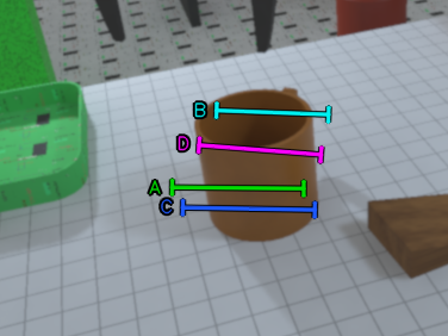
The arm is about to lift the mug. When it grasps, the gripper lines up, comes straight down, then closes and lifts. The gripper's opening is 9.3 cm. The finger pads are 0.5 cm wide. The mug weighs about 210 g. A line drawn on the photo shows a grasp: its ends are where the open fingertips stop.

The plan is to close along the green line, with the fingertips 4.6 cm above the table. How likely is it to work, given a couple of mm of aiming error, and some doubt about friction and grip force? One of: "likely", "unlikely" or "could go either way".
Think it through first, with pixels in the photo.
Open fingertips: (172, 187) and (303, 188)
Way in: clear.
The fingers overlap it by 3.3 cm from their tips.
They meet a corner or a slope.
That's too steep for friction to hold.
Answer: unlikely
